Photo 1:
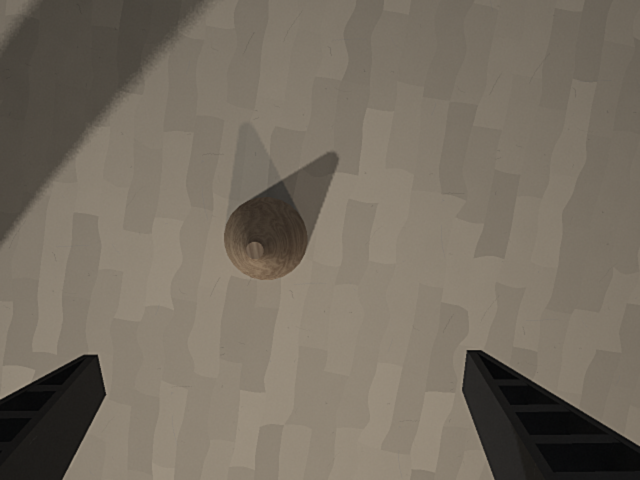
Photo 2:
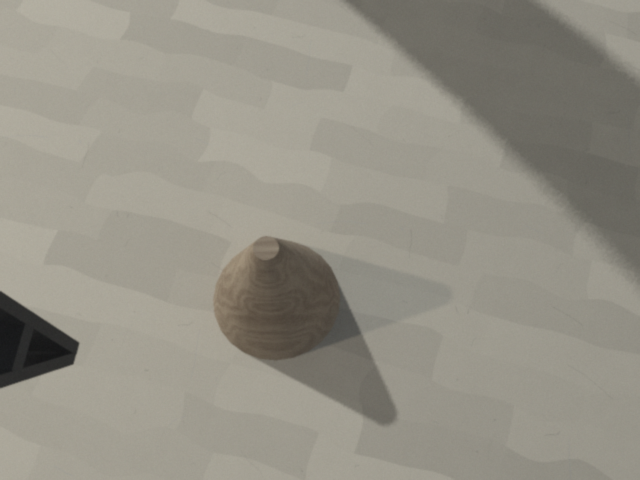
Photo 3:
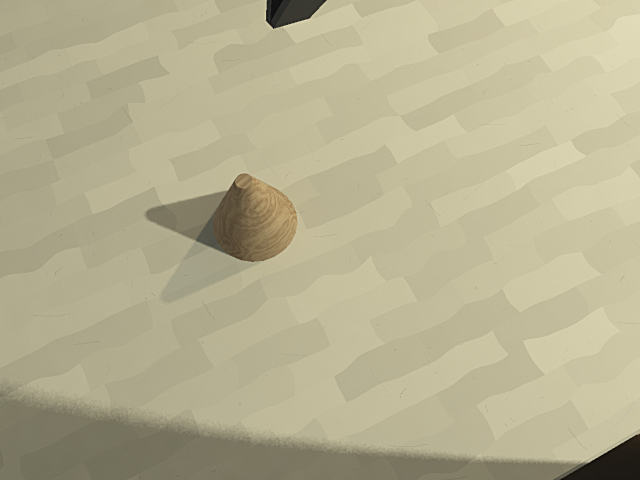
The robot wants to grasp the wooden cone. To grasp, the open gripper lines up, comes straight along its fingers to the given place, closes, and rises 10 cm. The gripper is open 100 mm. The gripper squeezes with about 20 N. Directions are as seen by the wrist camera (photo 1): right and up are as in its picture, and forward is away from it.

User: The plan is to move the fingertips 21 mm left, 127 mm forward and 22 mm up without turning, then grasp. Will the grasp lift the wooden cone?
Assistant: No.

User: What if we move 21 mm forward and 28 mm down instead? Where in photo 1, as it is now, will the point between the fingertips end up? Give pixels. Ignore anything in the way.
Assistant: (288, 443)

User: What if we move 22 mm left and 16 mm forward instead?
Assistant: (216, 358)

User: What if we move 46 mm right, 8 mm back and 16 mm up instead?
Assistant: (458, 318)

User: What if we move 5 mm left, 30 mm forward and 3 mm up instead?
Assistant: (274, 339)
